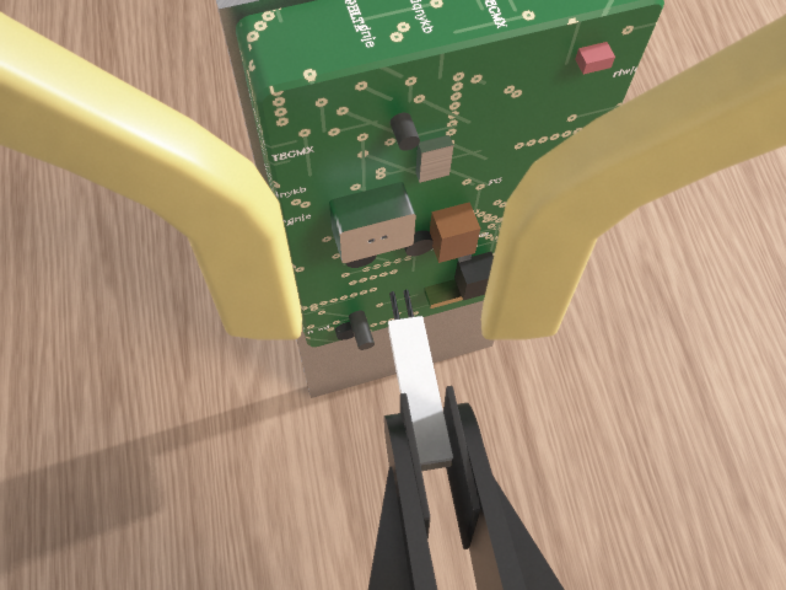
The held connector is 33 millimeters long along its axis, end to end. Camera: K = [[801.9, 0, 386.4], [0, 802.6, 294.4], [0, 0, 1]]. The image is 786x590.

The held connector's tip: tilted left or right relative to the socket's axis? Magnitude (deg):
right, 7°
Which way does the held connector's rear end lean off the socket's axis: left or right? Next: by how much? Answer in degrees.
left, 7°
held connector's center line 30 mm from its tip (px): (430,447)
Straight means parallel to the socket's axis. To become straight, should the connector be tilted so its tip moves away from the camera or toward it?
It should be tilted so its tip moves toward the camera.
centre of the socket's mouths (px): (378,239)
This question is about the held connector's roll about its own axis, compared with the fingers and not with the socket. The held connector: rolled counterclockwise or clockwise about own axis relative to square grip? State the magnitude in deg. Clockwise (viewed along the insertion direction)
Unclear from this view: somewhere between 4° clockwise and 25° counterclockwise. I'd look again from closer, or from another side.
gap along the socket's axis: 13.9 mm
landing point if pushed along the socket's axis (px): (376,228)
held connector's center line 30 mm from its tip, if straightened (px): (453,448)
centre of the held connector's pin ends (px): (399,292)
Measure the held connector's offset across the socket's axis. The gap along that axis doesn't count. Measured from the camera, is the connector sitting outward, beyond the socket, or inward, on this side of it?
Inward
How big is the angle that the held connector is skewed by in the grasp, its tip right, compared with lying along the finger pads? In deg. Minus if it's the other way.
0
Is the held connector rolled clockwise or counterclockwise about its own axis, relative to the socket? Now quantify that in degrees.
Can't tell exactly from this view: somewhere between 22° clockwise and 8° counterclockwise. I'd look again from closer, or from another side.
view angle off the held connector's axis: 59°
